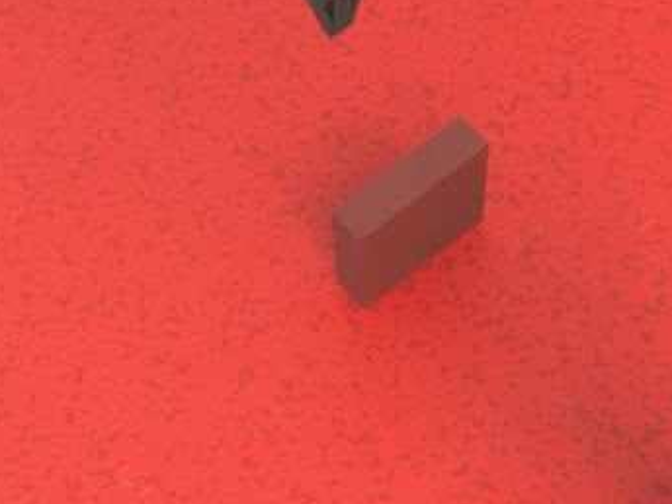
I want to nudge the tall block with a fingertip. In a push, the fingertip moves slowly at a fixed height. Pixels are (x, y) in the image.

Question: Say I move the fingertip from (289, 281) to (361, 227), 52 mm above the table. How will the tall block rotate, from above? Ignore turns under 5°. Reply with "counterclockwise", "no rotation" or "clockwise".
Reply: no rotation

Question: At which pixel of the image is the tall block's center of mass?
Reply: (410, 215)

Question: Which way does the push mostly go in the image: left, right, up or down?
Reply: right
